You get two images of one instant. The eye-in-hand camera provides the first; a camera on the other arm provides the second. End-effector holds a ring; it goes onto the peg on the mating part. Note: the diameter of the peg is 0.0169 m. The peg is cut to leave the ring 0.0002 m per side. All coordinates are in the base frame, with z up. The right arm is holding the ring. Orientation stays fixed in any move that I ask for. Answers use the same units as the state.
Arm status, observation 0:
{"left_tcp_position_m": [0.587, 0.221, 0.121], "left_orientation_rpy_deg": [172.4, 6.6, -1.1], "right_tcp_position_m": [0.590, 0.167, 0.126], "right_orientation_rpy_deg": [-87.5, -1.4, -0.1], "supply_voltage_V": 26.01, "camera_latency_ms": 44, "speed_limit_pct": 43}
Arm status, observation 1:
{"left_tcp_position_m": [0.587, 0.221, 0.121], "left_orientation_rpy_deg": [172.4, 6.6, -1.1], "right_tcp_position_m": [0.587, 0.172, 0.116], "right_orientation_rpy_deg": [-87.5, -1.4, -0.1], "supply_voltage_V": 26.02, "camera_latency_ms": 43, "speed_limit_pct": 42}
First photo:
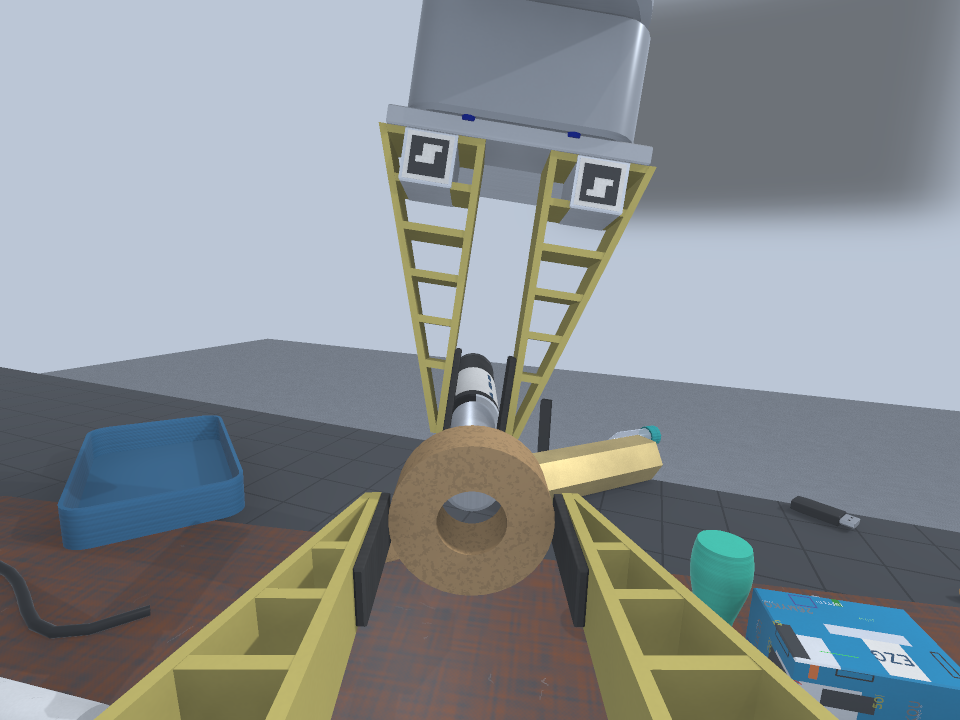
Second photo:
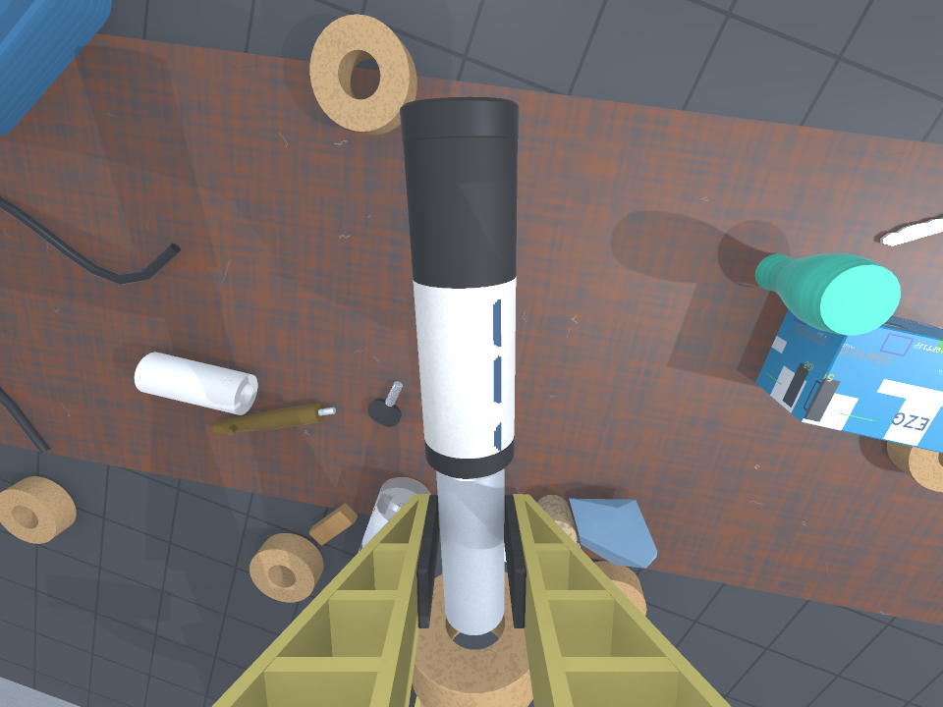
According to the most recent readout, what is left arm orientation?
[172.4, 6.6, -1.1]
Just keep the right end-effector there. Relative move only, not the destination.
[0.000, 0.000, 0.000]
